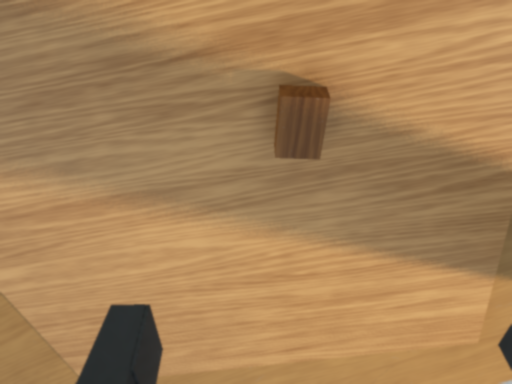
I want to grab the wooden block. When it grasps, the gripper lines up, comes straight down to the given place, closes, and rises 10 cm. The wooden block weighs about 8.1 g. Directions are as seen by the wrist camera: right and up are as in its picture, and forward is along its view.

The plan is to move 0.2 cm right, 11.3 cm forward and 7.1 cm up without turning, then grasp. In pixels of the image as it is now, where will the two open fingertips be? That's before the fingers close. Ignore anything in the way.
(210, 131) and (386, 128)

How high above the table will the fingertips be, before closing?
0.6 cm

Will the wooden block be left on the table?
No
